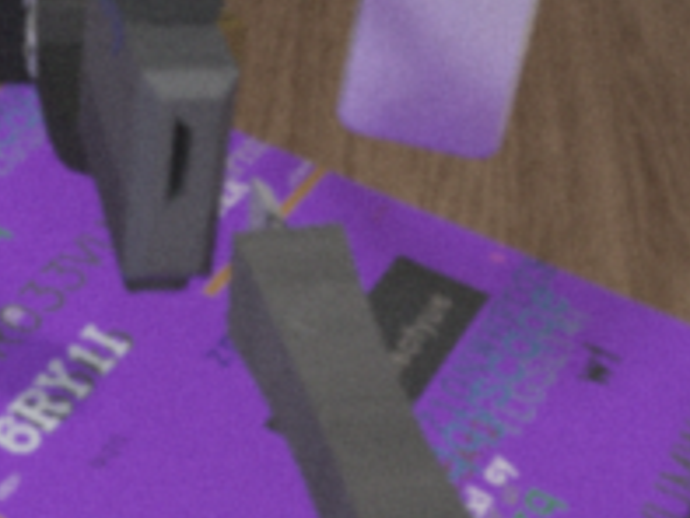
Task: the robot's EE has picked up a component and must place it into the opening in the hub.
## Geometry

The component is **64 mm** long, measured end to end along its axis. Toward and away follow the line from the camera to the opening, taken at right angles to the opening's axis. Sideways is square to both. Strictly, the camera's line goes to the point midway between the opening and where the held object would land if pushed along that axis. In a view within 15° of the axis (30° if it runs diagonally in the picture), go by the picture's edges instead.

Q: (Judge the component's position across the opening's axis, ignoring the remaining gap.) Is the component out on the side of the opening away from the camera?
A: No
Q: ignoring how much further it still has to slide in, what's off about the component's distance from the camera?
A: it's too close
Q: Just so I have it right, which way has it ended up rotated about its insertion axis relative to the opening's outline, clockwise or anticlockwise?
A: Anticlockwise
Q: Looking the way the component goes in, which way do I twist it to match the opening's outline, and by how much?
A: Clockwise, 4°
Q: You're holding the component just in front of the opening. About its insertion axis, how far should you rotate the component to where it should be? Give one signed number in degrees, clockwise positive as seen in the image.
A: +4°
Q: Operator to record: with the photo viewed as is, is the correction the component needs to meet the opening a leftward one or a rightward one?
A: Leftward
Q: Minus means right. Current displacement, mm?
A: -5.5 mm
